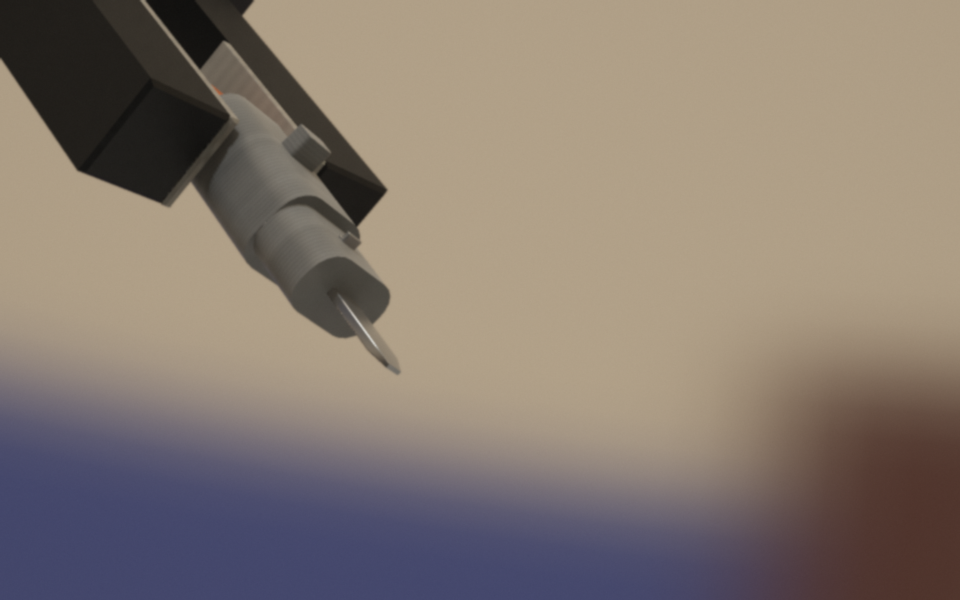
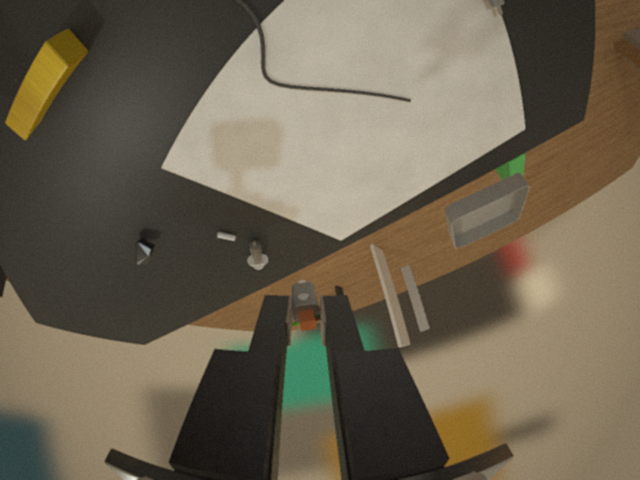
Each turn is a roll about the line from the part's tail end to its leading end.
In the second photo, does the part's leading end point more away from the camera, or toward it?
away

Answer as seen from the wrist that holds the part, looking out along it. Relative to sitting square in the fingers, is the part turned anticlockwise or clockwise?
anticlockwise

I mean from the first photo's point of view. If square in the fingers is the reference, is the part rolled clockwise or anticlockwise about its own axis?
clockwise
